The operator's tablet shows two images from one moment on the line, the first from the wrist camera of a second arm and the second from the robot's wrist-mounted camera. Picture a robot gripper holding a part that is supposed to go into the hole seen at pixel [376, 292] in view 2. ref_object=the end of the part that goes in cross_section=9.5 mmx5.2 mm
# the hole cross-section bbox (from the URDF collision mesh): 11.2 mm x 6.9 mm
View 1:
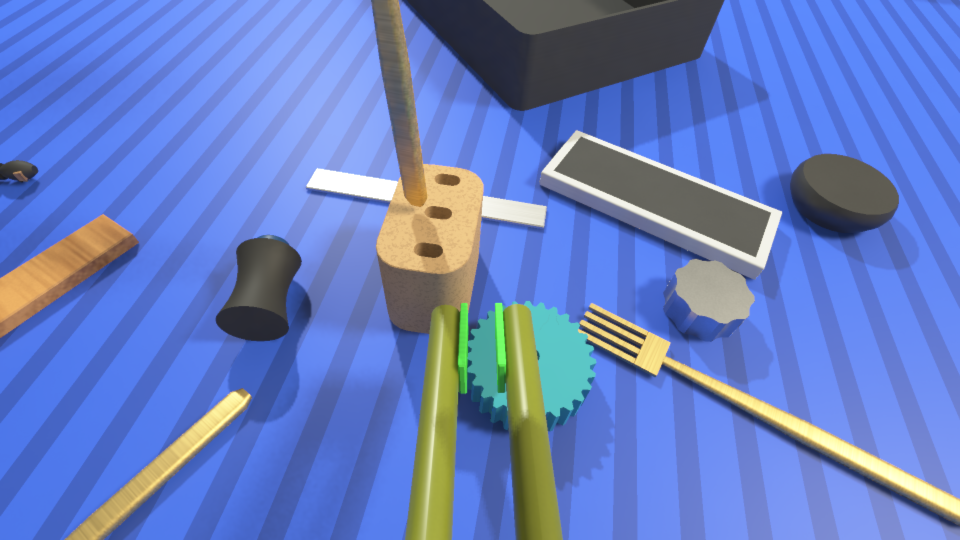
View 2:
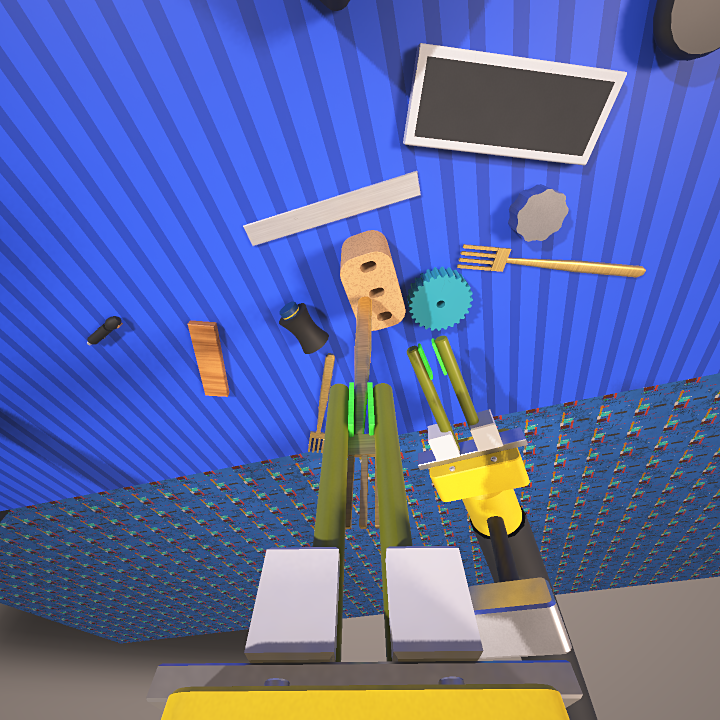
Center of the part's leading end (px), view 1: (417, 203)
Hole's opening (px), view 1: (438, 212)
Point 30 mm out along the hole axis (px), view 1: (436, 153)
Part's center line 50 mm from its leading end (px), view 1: (399, 90)
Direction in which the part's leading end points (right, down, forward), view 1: [0.01, 0.61, 0.79]
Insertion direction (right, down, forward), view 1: [-0.05, 0.61, 0.79]
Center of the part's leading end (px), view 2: (365, 298)
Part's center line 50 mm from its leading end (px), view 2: (363, 341)
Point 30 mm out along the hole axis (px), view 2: (379, 314)
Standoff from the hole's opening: 0.0035 m
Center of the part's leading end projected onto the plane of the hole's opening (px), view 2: (364, 296)
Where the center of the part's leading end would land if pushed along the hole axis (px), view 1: (417, 209)
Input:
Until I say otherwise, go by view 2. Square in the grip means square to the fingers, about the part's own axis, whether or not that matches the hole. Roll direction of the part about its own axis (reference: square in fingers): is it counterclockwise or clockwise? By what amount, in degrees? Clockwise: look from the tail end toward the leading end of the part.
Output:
Counterclockwise, 6.9 degrees
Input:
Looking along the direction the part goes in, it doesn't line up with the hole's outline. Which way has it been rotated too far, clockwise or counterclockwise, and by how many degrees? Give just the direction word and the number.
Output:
clockwise 10.6
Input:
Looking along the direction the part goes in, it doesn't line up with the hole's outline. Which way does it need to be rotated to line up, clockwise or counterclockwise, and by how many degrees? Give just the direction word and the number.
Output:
counterclockwise 10.6
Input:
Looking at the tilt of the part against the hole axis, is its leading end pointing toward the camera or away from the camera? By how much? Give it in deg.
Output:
Toward, 1.0 degrees
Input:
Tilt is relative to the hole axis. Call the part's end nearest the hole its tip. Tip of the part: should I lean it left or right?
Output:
Left.
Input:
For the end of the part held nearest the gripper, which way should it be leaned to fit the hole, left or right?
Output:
right
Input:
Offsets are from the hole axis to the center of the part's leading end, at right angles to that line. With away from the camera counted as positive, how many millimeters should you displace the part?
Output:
-1.6 mm
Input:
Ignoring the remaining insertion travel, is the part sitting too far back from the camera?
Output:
Yes.
